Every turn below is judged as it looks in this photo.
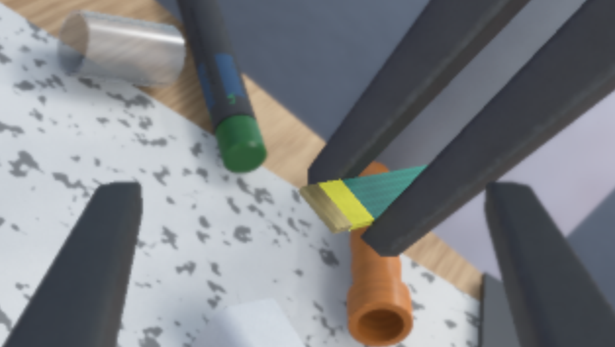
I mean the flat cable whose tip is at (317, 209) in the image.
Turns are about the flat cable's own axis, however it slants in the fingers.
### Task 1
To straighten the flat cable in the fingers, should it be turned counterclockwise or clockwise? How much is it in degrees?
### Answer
Counterclockwise, 6 degrees
